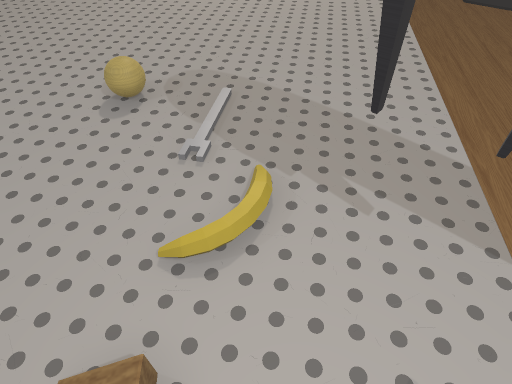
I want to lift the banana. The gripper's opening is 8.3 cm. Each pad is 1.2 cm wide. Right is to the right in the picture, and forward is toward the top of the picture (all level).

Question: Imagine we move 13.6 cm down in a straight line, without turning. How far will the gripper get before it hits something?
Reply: About 12.6 cm
